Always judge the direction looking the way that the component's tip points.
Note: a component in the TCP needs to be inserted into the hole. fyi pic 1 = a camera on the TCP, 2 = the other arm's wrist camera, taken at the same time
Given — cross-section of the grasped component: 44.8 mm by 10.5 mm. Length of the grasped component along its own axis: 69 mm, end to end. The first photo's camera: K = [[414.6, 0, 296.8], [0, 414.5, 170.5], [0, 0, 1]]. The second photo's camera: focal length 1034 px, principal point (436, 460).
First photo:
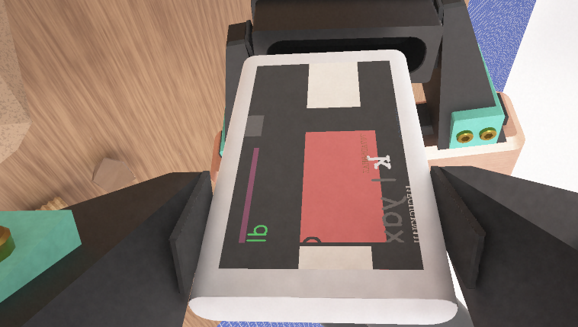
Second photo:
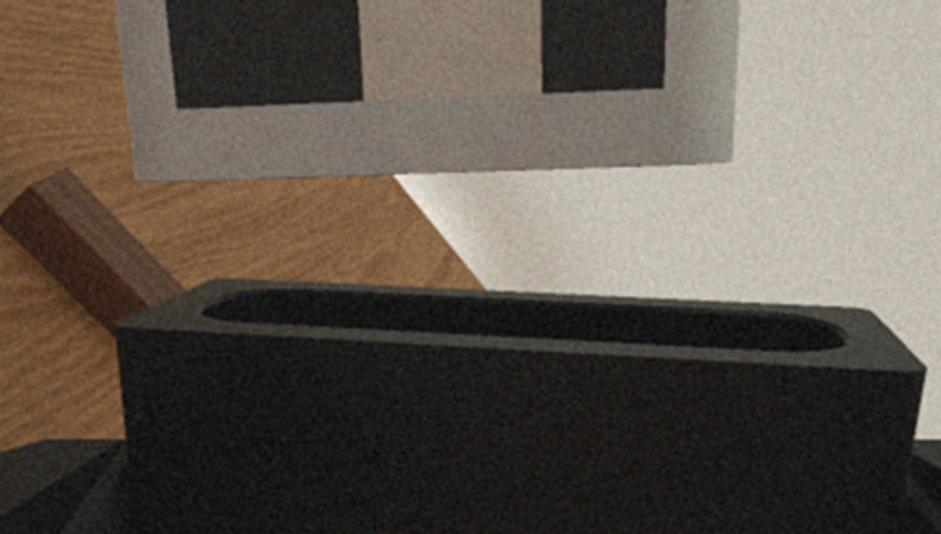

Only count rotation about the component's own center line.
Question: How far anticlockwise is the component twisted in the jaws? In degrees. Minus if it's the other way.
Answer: +3
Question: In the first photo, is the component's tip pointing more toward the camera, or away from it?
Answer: Away
